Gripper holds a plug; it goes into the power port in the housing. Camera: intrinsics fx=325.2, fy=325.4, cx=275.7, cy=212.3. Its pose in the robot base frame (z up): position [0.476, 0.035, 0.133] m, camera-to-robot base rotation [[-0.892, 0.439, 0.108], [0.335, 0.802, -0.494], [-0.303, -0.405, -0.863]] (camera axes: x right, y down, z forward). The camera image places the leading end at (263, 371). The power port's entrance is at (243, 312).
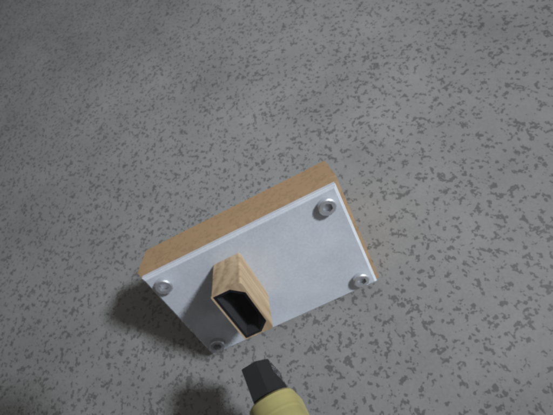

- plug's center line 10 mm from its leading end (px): (277, 406)
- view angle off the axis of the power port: 45°
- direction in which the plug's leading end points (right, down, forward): [-0.42, -0.60, 0.68]

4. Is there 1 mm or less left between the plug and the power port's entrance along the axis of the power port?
no
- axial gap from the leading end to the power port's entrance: 14.2 mm
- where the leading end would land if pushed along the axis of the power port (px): (259, 333)
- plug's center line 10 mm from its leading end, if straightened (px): (266, 405)

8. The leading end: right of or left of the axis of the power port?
right

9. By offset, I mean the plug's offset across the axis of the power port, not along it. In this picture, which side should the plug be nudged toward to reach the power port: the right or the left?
It should be nudged toward the left.

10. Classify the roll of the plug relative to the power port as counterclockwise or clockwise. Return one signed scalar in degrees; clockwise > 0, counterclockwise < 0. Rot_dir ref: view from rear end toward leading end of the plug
5

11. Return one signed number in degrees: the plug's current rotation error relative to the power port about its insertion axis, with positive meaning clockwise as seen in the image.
5

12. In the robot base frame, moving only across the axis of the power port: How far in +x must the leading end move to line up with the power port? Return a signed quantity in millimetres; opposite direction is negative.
0.0

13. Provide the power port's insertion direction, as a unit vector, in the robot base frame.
[0.00, -0.85, -0.53]

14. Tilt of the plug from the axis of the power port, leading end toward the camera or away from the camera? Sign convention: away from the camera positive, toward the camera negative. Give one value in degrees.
-13

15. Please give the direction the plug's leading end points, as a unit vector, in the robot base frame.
[0.18, -0.96, -0.22]

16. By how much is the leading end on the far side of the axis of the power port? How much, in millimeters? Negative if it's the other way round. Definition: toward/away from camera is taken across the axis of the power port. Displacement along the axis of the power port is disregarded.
10.0

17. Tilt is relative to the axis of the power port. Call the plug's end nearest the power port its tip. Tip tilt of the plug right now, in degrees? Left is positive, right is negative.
+17°
